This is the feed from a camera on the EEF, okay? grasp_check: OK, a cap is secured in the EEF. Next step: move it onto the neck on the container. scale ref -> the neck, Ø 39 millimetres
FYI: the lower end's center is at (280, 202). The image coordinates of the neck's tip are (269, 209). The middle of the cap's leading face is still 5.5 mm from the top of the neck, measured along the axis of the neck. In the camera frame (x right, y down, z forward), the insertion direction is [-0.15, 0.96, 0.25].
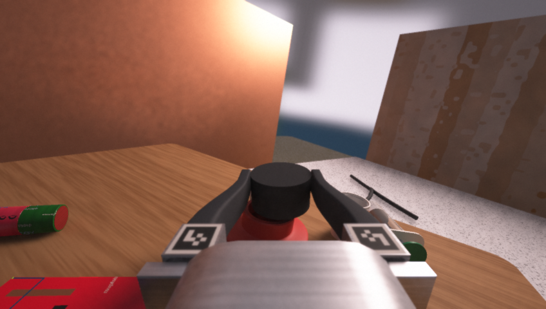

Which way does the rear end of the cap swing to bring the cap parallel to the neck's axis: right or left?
Right
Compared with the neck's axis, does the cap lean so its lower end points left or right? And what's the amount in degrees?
8° right
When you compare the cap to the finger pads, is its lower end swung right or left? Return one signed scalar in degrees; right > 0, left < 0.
0
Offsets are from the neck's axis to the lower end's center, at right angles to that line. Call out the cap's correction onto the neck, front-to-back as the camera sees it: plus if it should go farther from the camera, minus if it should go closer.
-3 mm
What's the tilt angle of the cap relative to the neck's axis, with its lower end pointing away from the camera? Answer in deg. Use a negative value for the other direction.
4
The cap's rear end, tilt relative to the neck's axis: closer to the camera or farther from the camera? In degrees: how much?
4° closer
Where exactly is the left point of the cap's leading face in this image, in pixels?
(252, 201)
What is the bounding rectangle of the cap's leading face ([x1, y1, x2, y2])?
[251, 188, 309, 220]
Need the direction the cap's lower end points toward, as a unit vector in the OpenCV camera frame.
[0.00, 0.95, 0.31]
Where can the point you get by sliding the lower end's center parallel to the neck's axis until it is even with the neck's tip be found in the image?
(279, 208)
